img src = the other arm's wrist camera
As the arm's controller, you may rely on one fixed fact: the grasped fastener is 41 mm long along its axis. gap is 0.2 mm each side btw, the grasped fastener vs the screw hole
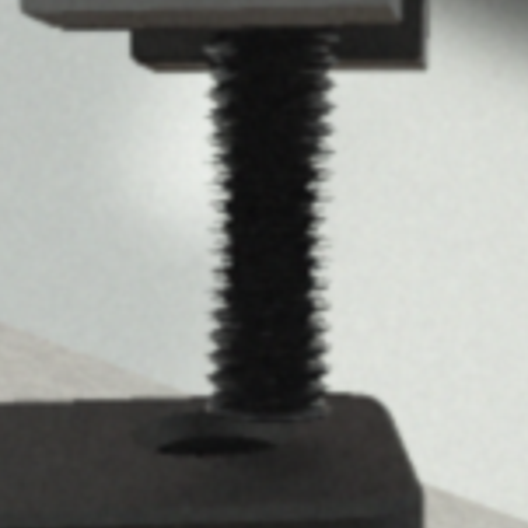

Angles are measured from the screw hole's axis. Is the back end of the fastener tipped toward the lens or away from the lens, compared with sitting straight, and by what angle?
Away from the lens, 7°
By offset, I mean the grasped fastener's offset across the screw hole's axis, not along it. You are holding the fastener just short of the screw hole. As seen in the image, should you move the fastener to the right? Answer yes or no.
No
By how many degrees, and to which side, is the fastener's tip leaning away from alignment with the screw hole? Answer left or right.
2 degrees, left
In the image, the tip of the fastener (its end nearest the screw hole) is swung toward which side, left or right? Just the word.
left
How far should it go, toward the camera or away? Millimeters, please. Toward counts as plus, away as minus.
-4.3 mm
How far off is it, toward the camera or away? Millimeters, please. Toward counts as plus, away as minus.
+4.3 mm
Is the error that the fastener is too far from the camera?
No
